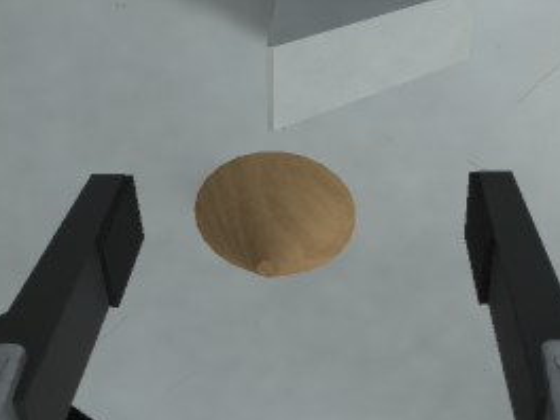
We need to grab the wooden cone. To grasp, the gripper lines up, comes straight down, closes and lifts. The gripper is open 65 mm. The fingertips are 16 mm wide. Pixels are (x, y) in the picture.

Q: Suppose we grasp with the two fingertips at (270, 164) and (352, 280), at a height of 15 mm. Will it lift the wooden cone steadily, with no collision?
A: No
